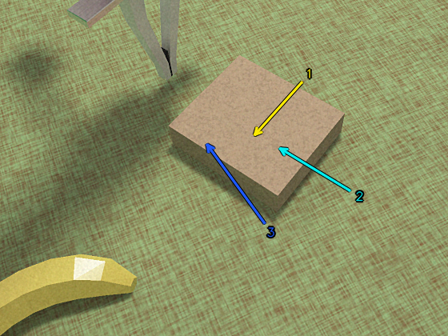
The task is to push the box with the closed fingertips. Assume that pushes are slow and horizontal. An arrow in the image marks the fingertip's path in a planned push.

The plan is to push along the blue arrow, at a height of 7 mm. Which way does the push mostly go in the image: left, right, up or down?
up

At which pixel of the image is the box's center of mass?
(257, 128)

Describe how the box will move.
It slides, and turns clockwise by about 10° (seen from above).
